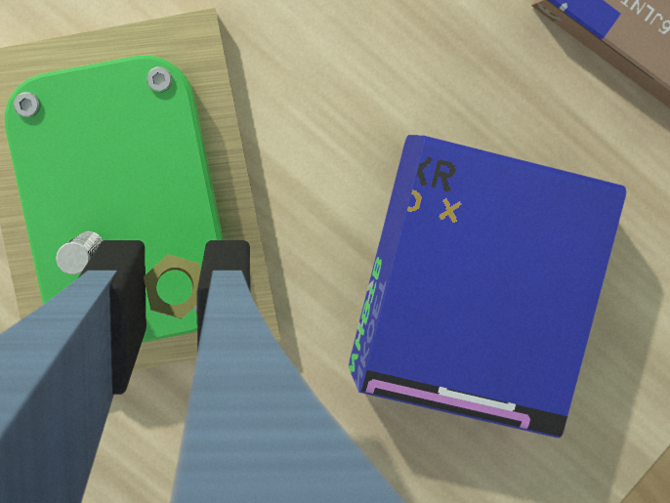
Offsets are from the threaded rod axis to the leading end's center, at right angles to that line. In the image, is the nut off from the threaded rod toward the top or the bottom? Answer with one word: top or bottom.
bottom
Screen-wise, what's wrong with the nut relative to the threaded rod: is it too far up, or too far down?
It's too far down on the screen.
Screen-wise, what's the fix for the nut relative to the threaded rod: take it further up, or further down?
Take it further up on the screen.
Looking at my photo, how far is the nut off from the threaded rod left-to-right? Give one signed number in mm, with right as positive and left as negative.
+18 mm
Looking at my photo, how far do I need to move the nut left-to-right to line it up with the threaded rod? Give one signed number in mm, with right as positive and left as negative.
-18 mm
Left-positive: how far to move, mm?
18 mm
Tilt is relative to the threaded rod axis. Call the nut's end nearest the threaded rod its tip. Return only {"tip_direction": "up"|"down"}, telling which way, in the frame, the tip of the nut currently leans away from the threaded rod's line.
{"tip_direction": "down"}
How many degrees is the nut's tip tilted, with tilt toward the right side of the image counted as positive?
-7°
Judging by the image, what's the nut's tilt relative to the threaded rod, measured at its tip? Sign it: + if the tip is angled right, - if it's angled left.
-7°
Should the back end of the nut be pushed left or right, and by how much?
Left, 7°
